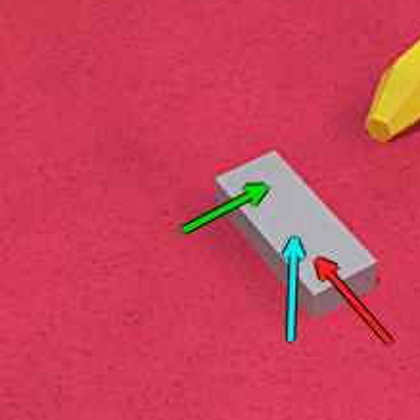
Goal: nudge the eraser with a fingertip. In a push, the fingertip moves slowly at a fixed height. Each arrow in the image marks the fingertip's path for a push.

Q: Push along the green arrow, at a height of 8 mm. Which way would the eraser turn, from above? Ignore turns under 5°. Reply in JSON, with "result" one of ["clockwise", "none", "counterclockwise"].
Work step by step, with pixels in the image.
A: The push goes from [184, 229] to [264, 188].
In the image, it goes mostly right.
The center of mass is at [293, 231].
The push's line passes above the center of mass.
Pushing right, above the center of mass, turns it clockwise.
Answer: {"result": "clockwise"}
